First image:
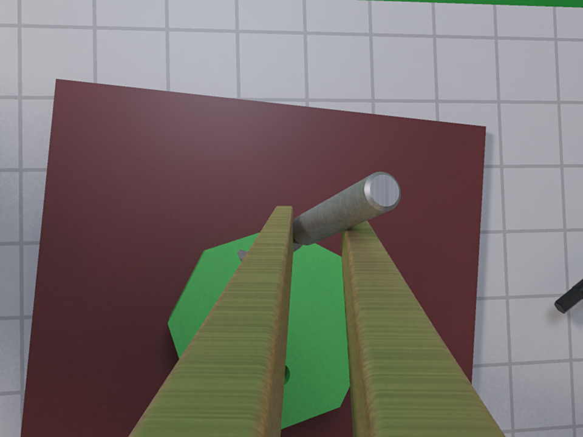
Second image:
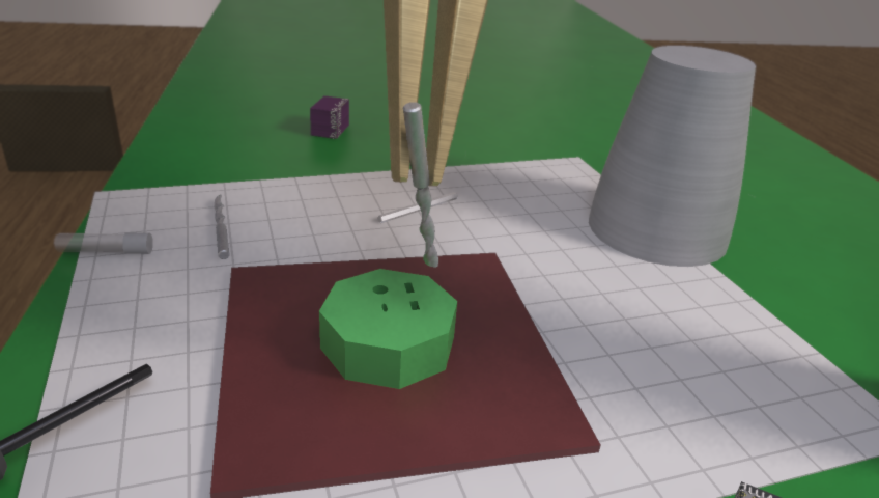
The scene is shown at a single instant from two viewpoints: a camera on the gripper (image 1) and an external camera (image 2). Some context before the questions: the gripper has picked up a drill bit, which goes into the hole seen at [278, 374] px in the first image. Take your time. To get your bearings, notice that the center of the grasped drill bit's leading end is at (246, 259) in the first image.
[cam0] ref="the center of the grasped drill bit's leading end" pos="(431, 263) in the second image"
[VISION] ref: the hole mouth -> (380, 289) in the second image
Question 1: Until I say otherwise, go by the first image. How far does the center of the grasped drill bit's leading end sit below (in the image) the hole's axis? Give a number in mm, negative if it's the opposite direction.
-39.3
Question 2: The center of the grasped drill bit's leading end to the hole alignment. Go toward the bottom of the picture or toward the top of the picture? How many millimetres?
down, 39.3 mm
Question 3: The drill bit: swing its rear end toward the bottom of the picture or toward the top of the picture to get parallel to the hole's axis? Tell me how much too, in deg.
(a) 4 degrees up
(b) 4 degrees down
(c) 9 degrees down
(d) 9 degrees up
c
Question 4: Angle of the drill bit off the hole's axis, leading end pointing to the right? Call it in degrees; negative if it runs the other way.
-11
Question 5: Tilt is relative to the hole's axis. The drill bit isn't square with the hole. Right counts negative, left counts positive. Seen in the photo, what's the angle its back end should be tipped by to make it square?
11°
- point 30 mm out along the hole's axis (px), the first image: (291, 393)
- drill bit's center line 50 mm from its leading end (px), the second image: (420, 173)
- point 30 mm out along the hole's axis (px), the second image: (381, 240)
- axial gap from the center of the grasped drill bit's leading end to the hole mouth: 38.7 mm
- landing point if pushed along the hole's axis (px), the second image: (426, 331)
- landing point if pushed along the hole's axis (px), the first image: (236, 258)
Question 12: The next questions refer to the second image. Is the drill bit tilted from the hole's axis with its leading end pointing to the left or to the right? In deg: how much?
right, 9 degrees
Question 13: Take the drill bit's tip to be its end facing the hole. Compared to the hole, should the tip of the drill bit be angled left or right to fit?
Left.
